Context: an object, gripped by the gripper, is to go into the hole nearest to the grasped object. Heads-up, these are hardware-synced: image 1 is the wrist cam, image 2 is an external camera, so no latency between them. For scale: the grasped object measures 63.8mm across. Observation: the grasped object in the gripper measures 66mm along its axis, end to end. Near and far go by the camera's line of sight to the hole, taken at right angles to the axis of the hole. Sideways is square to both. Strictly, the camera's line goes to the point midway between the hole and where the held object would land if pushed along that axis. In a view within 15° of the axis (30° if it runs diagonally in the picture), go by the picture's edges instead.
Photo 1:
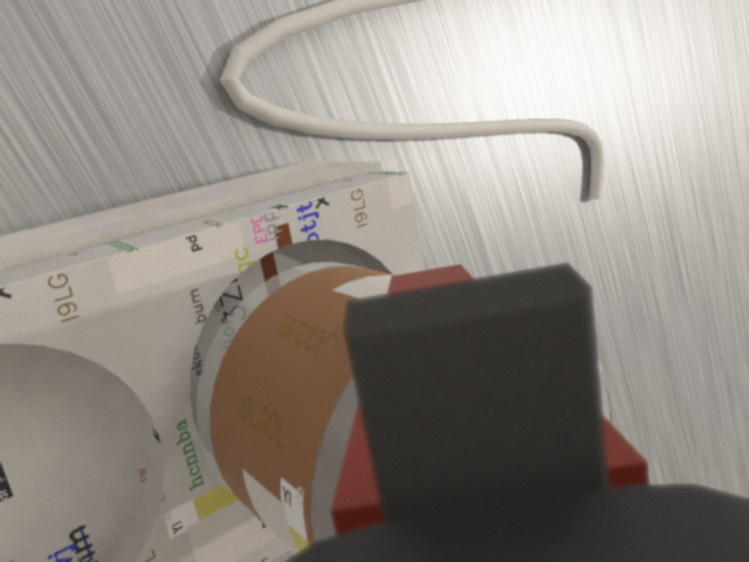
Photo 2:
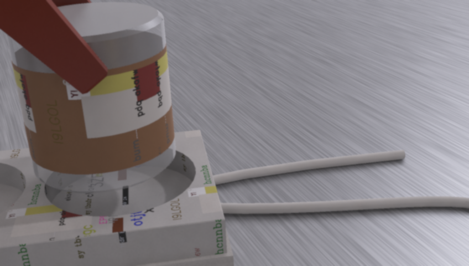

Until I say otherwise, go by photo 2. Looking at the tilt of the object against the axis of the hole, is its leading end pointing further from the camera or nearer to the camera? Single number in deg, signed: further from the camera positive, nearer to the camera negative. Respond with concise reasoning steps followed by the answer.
Leading end at (106, 160)
50 mm back along its center line: (91, 55)
If it were straight, that would be at (91, 55)
The difference has a component of 0.0 px nearer to the camera
At about 0.66 px/mm, that's 0.0 / 0.66 = 0.0 mm
Its rear end leans asin(0.0 / 50) = 0° that way
Answer: 0
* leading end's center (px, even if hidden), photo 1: (314, 386)
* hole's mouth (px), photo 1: (315, 368)
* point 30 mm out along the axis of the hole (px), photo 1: (381, 400)
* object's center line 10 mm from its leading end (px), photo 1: (336, 397)
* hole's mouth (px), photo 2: (121, 176)
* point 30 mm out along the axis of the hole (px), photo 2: (113, 116)
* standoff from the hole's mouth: 9.0 mm
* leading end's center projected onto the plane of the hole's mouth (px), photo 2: (109, 177)
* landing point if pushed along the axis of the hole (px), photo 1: (297, 376)
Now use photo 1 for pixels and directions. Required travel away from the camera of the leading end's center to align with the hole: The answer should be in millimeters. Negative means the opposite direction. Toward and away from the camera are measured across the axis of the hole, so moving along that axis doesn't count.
3.9
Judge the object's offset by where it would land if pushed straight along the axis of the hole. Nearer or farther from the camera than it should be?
nearer
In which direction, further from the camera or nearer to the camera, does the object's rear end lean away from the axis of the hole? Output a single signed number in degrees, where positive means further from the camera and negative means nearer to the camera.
0
